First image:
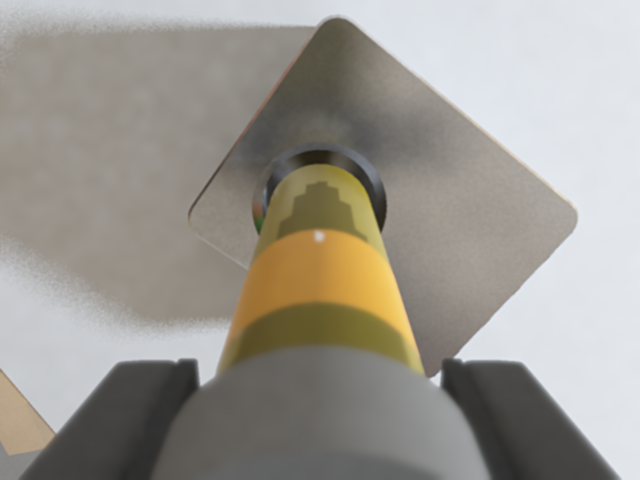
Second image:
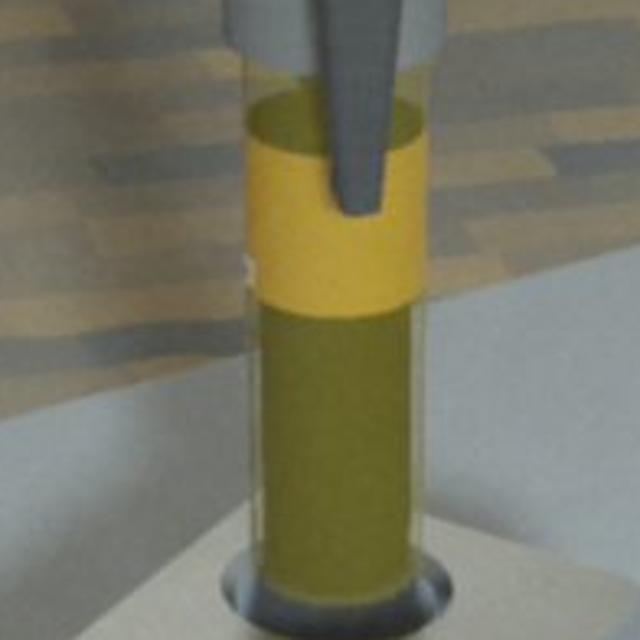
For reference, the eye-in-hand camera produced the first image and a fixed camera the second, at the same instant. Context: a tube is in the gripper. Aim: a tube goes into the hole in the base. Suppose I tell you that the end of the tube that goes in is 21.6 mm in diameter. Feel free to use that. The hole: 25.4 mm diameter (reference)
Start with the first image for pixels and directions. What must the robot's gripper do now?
It's lined up and straight, so guide it straight in.

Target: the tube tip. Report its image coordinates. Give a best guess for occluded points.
(320, 213)

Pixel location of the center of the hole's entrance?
(319, 209)

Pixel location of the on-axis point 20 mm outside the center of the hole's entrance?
(322, 240)

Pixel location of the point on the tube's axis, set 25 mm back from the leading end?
(320, 259)

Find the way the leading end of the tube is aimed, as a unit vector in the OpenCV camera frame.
[0.00, -0.36, 0.93]

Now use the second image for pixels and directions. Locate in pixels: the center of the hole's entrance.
(337, 585)

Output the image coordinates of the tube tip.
(337, 570)

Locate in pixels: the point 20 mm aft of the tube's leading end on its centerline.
(336, 428)

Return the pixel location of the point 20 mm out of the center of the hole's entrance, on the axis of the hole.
(341, 446)

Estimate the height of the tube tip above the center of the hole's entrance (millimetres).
2.3

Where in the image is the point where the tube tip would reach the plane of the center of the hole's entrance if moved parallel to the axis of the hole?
(336, 586)

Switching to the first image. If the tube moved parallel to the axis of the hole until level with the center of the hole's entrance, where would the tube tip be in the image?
(319, 210)
